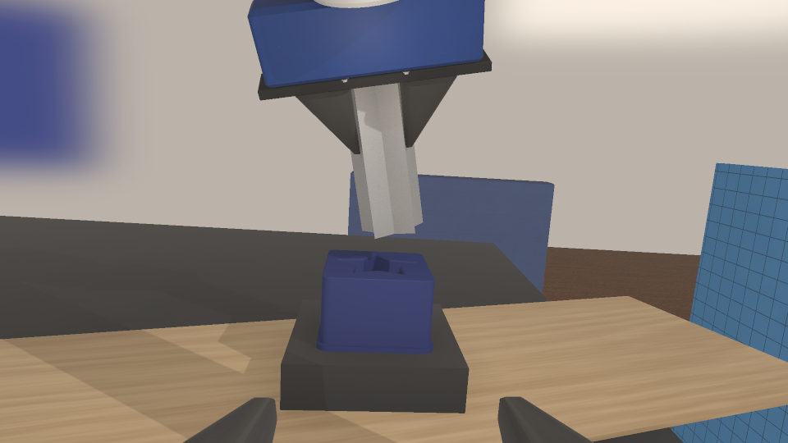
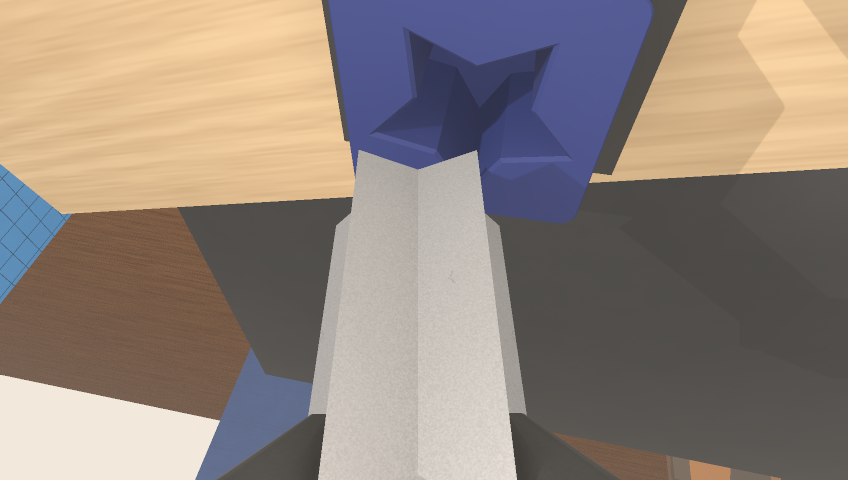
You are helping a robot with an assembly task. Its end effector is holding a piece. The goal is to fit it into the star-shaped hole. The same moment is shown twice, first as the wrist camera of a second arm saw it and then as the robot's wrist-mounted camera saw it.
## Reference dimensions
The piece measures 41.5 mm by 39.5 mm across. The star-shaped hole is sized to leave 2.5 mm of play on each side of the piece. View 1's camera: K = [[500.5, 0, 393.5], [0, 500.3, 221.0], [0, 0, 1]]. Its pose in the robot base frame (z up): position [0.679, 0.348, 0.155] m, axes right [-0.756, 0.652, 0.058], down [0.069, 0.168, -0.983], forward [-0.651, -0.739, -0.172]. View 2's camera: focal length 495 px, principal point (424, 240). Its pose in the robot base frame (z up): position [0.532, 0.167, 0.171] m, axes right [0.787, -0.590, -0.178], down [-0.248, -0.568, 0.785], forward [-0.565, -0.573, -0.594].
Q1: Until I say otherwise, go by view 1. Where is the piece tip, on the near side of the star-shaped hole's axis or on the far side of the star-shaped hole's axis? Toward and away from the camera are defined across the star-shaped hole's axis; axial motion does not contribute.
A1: far side
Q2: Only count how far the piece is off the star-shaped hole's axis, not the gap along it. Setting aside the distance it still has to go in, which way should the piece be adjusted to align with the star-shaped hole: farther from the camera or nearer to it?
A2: Nearer
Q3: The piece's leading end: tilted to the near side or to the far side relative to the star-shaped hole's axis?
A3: far side
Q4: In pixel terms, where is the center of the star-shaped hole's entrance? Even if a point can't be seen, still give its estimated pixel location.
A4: (377, 263)
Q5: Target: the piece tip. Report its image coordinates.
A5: (393, 229)
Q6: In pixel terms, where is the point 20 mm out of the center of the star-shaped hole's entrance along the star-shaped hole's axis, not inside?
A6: (379, 233)
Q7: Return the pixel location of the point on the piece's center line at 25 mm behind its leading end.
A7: (388, 192)
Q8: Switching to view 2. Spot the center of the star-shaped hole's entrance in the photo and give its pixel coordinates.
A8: (471, 121)
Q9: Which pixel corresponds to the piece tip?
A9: (417, 207)
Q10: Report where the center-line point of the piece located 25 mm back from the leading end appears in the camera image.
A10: (417, 291)
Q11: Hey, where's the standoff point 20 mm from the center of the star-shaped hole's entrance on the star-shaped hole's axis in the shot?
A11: (460, 177)
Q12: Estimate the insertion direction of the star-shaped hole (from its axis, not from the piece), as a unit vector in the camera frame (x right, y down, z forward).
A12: [0.18, -0.78, 0.59]
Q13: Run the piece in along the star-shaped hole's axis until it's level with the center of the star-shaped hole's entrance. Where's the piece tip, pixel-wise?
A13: (432, 147)
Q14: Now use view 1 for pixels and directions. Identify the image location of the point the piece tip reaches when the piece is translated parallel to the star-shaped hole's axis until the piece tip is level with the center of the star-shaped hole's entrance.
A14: (391, 260)
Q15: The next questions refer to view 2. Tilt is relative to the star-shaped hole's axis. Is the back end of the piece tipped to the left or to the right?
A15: right
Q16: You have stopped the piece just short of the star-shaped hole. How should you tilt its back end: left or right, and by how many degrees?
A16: Left, 10°
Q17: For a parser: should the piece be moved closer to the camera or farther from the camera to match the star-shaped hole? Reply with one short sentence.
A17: It should be moved closer to the camera.
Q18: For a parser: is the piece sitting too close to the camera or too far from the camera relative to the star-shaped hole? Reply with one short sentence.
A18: It is too far from the camera.
